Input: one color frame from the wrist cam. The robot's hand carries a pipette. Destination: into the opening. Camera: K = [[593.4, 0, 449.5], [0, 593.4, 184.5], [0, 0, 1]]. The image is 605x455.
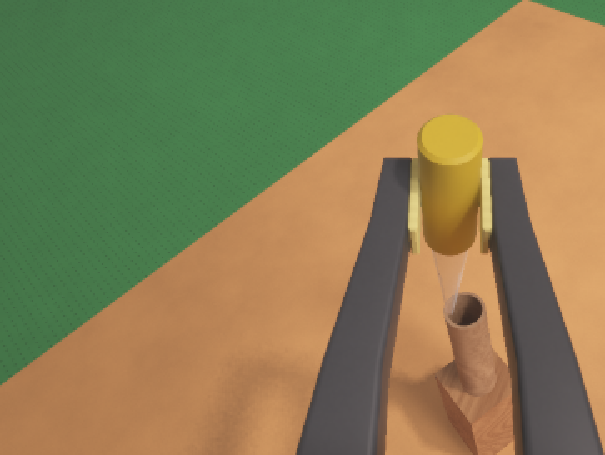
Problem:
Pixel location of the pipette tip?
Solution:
(449, 311)

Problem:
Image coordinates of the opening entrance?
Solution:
(464, 309)

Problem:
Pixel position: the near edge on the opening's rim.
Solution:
(468, 325)

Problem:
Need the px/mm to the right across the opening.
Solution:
2.8

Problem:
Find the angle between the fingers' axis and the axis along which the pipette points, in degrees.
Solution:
90.0 degrees

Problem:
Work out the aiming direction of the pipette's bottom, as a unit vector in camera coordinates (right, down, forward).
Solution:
[0.00, 0.58, 0.82]

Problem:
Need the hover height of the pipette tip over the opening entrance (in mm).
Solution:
7 mm

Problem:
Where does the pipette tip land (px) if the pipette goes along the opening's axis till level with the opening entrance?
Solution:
(452, 321)

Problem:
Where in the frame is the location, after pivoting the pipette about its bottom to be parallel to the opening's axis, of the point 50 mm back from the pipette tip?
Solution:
(428, 217)

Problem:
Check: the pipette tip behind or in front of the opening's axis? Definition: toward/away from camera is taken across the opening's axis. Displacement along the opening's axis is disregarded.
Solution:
In front

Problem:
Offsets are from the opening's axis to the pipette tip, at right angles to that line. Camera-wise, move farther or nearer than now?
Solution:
Farther

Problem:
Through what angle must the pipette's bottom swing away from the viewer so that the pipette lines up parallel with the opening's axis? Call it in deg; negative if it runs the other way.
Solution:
-8.9

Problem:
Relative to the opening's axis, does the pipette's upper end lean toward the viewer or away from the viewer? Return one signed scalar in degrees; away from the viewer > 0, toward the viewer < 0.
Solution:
-8.9

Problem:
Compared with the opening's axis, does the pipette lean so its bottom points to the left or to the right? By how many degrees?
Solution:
Left, 5.4 degrees
